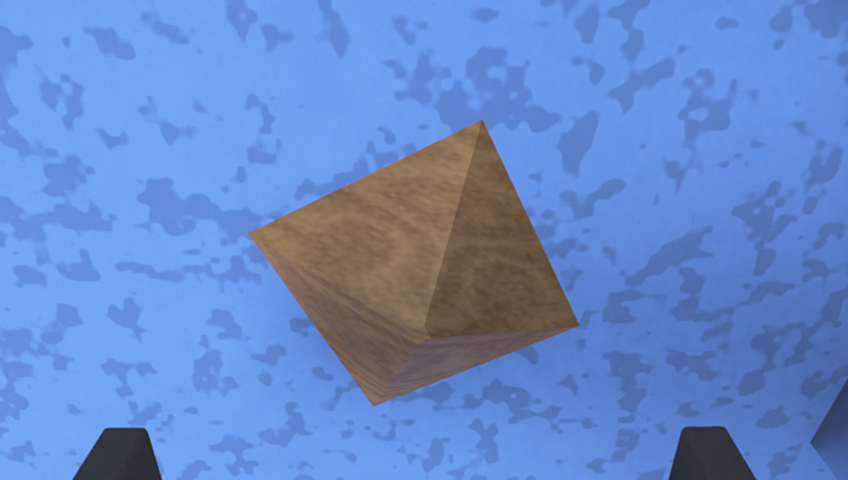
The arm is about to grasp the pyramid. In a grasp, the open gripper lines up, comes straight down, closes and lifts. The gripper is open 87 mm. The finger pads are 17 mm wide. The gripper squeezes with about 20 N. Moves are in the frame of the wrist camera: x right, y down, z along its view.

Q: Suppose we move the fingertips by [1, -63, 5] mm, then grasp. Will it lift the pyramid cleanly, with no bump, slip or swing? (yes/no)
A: no

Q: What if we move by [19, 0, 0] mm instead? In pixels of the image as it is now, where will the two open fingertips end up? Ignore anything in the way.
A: [269, 461] and [780, 459]

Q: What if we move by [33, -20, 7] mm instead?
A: [360, 338] and [840, 337]

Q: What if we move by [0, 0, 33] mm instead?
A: [224, 406] and [609, 405]
